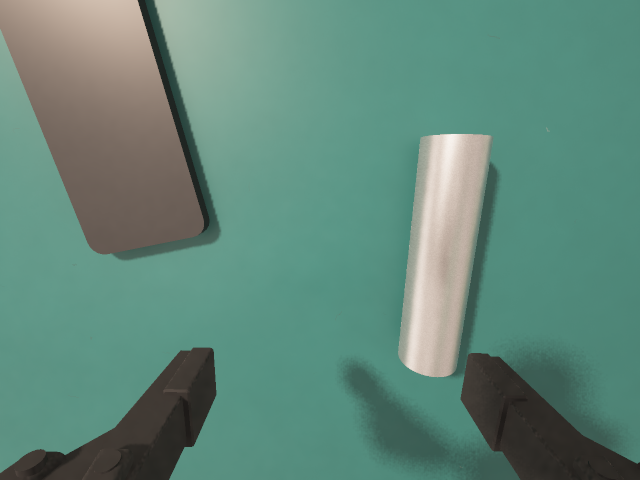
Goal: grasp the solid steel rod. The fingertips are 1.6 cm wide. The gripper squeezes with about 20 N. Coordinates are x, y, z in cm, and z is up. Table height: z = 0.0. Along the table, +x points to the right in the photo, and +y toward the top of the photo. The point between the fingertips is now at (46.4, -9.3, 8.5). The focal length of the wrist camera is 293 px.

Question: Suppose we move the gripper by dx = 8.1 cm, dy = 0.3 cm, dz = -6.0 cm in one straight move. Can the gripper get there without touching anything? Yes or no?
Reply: Yes
